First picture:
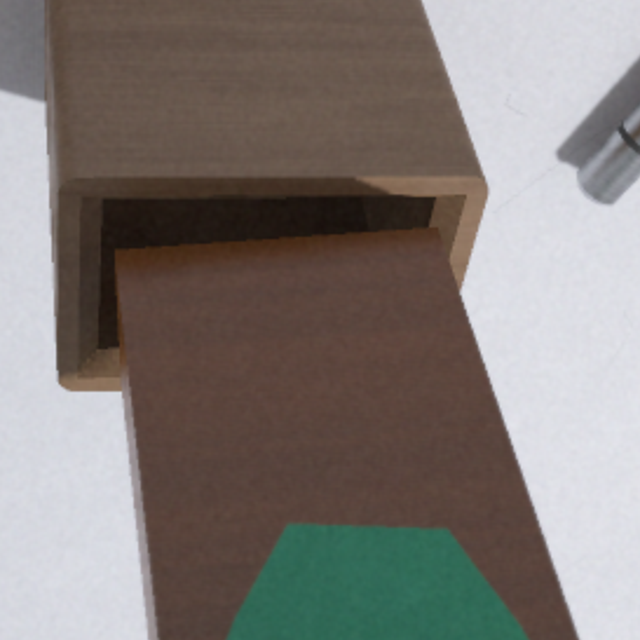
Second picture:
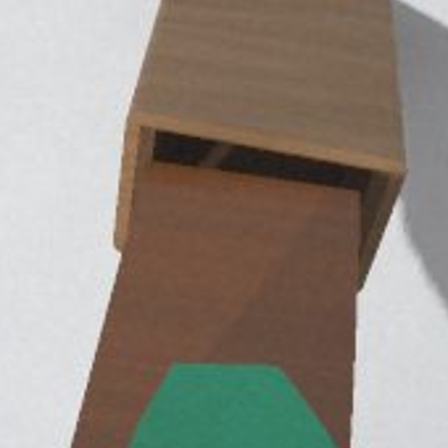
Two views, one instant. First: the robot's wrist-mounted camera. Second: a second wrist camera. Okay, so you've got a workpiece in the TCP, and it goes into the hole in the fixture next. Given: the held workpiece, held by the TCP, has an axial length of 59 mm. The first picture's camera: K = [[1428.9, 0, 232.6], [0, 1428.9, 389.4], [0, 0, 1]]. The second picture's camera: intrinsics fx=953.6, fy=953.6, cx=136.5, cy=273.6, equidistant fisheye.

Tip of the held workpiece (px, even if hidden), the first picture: [272, 305]
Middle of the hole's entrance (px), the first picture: [263, 290]
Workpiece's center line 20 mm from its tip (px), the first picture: [308, 473]
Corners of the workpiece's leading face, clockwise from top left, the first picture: [121, 250], [428, 228], [407, 355], [127, 377]
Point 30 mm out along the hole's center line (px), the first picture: [311, 554]
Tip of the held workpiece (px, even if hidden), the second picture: [247, 219]
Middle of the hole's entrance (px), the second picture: [252, 210]
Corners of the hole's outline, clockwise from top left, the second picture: [153, 138], [374, 180], [340, 275], [140, 238]
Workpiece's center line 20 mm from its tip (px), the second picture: [230, 329]
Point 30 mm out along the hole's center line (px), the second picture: [231, 380]
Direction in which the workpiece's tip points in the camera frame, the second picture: [0.18, -0.73, 0.66]
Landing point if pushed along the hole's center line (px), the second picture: [248, 209]
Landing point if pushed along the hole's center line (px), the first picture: [269, 290]

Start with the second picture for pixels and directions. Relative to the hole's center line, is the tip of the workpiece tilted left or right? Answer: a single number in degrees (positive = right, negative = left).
1.0

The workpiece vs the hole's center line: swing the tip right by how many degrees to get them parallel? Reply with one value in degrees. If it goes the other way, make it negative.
-1.0

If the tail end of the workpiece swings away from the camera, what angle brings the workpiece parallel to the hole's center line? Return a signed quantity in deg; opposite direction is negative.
-0.7

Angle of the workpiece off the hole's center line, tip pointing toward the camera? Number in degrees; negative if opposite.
0.7

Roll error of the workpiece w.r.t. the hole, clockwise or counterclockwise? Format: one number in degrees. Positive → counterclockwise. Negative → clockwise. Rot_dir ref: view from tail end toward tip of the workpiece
3.8

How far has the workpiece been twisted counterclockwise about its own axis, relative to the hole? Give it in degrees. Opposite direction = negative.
3.8
